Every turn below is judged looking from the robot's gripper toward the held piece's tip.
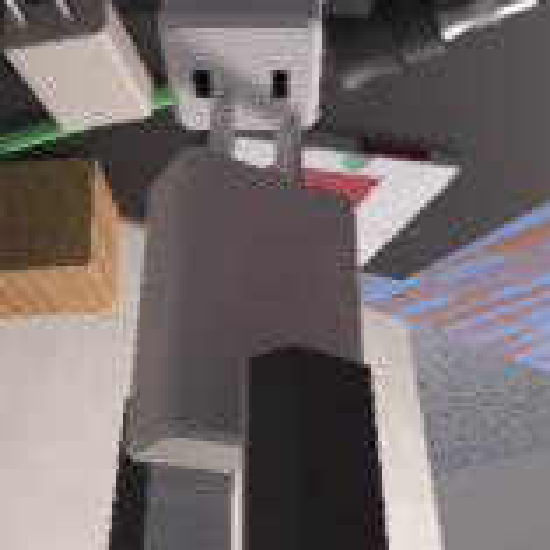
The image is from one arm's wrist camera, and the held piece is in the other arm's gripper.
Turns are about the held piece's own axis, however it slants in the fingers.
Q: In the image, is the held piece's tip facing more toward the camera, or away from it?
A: Away
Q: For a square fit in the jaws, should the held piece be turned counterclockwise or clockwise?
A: Clockwise
